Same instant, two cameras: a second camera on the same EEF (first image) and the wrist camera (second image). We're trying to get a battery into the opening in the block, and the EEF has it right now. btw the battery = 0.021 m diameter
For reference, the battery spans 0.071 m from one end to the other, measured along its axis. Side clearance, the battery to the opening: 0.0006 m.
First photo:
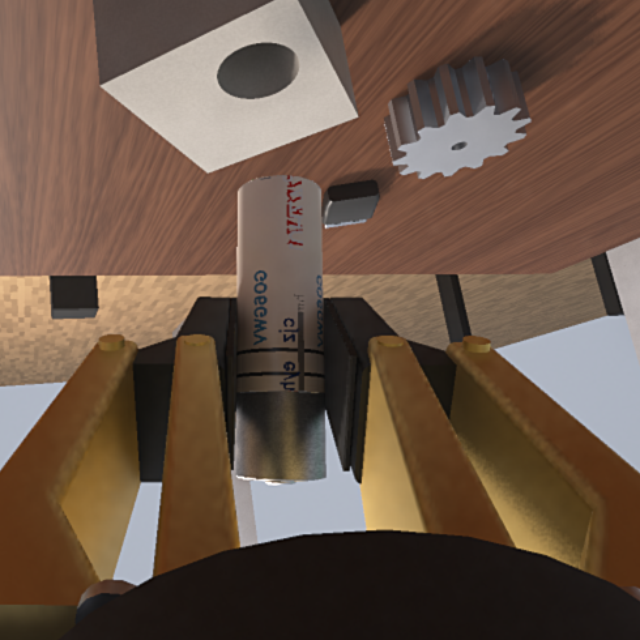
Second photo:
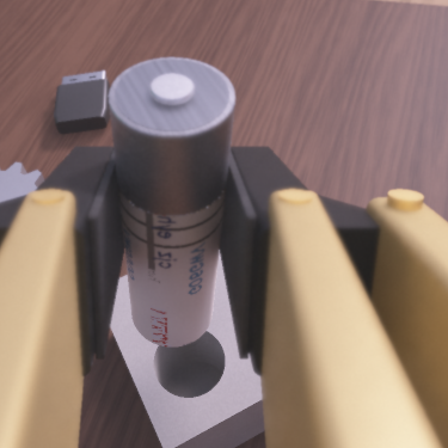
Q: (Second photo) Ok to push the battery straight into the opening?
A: No. Tilt the battery's rear end 8.5° left, pivoting on its tip. Move the battery 0.5 mm right. Then slide it straight in.
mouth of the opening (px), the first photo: [258, 72]
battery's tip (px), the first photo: [279, 191]
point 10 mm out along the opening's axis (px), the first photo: [263, 105]
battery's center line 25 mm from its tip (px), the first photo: [279, 288]
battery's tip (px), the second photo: [172, 310]
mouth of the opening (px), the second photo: [189, 361]
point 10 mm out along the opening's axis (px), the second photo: [185, 348]
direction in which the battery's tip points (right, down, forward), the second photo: [0.00, 0.68, 0.74]
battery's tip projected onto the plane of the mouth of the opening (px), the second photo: [187, 361]
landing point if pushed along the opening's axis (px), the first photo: [260, 72]
